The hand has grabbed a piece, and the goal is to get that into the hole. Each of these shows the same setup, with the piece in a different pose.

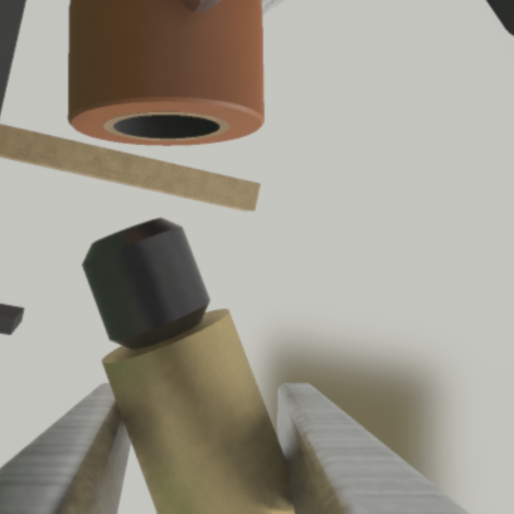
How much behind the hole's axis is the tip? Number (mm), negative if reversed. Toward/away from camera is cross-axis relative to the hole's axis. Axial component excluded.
-1
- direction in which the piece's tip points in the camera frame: [-0.36, -0.93, 0.06]
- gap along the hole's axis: 14 mm

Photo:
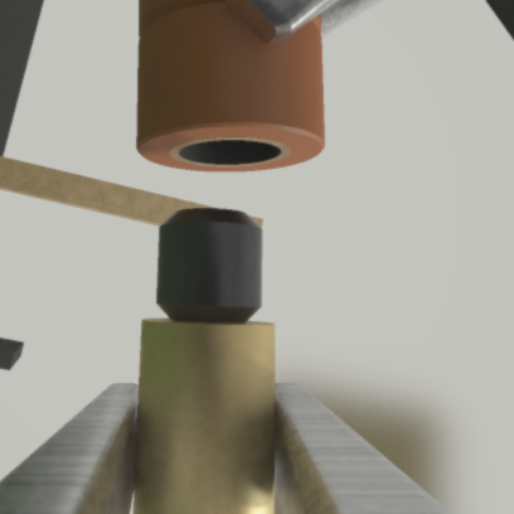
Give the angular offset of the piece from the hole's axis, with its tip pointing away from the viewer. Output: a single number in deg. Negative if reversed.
+1.3
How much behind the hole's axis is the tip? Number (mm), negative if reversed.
-1
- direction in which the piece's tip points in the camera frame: [0.03, -0.99, 0.16]
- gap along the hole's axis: 9 mm

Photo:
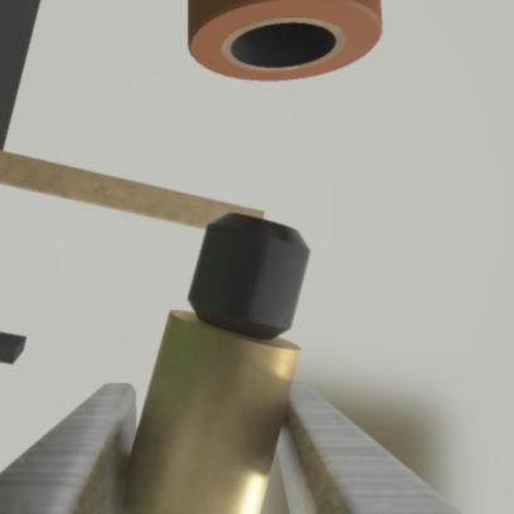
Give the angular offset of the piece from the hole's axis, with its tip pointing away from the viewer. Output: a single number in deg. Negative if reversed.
0.0
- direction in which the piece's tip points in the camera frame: [0.26, -0.96, 0.08]
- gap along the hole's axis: 24 mm

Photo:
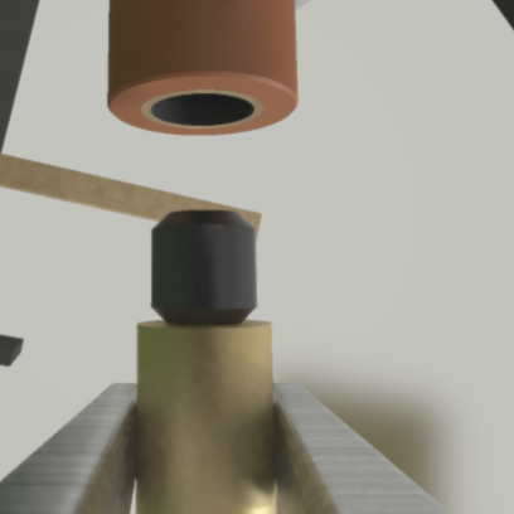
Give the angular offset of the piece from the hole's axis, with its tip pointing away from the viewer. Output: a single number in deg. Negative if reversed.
0.0
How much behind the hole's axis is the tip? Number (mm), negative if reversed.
0
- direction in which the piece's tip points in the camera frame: [-0.01, -0.99, 0.13]
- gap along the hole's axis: 14 mm

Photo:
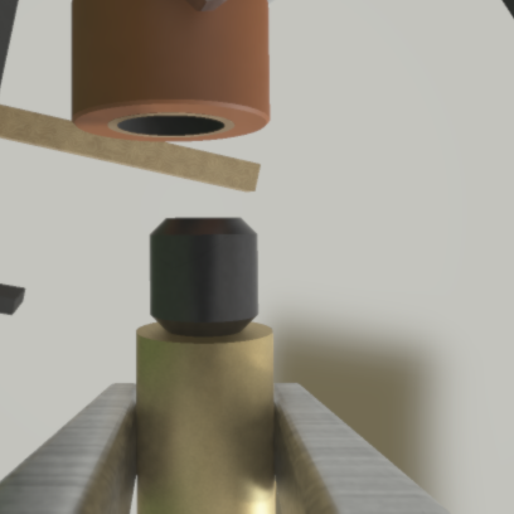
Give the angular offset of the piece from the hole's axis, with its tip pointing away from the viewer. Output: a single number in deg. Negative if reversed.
0.0
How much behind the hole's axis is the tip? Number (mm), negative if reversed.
-1
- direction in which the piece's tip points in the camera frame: [-0.01, -1.00, 0.04]
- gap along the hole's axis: 12 mm

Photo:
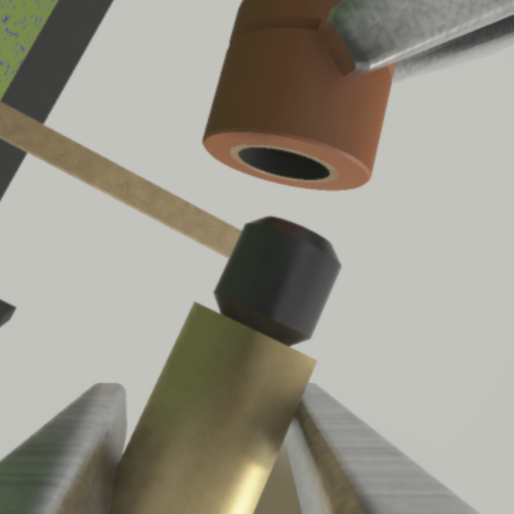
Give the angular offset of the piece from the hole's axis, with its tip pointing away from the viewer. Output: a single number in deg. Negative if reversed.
+1.4
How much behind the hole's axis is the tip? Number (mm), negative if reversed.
-8
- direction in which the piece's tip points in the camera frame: [0.43, -0.89, 0.14]
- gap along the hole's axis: 11 mm

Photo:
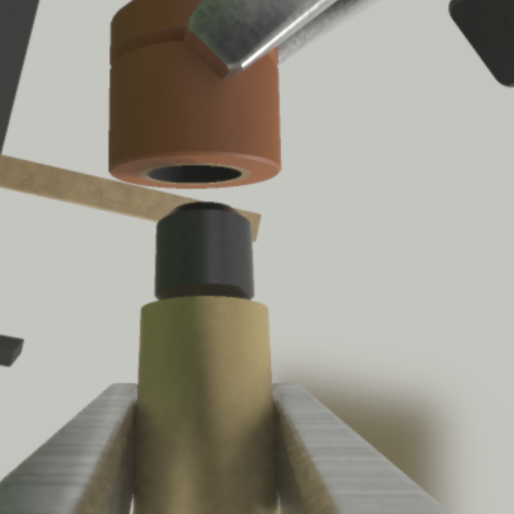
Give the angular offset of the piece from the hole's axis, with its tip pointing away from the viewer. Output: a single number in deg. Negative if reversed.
+14.8
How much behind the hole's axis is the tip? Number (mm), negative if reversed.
-1
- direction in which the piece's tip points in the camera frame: [0.00, -0.93, 0.38]
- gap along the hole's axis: 6 mm

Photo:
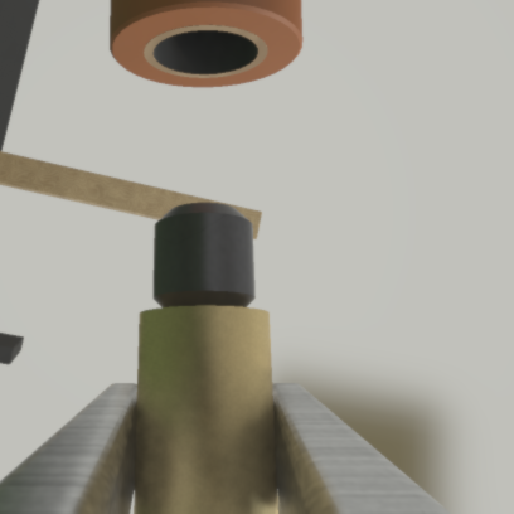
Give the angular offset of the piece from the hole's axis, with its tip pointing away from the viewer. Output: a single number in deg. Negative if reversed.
+9.8
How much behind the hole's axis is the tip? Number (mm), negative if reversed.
+6
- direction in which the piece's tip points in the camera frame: [0.00, -0.95, 0.30]
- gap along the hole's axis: 21 mm
